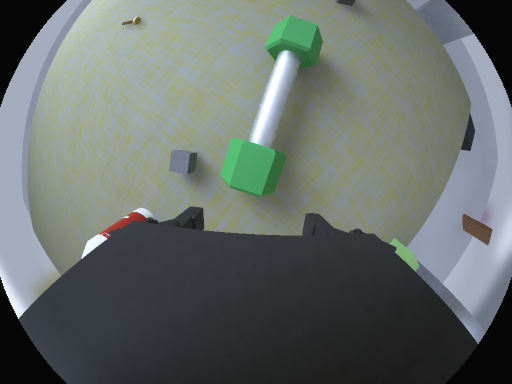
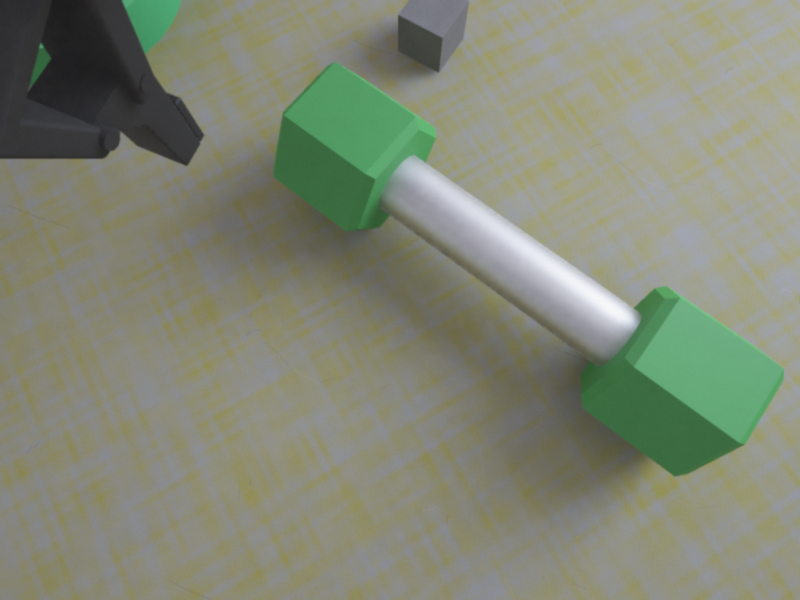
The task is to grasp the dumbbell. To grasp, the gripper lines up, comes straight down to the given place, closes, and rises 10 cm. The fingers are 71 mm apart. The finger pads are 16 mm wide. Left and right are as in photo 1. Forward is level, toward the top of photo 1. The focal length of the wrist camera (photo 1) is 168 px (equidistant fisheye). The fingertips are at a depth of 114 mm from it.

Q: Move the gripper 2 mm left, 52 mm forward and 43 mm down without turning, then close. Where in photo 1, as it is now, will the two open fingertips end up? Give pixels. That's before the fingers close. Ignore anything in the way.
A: [213, 143] and [292, 147]

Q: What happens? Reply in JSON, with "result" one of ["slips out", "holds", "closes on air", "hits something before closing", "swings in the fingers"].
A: {"result": "slips out"}

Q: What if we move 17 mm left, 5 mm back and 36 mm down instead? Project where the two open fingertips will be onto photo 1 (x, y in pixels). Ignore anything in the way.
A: [199, 206] and [275, 211]

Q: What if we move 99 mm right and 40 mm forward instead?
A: [346, 163] and [408, 174]

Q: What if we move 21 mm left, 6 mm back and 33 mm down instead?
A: [193, 208] and [270, 213]

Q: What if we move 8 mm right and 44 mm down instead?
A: [225, 199] and [299, 203]

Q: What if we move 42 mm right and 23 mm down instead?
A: [262, 207] and [341, 210]

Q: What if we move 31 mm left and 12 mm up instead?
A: [158, 222] and [260, 232]

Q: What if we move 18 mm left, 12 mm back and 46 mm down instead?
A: [202, 210] and [273, 214]

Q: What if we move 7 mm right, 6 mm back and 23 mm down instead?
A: [220, 213] and [304, 217]
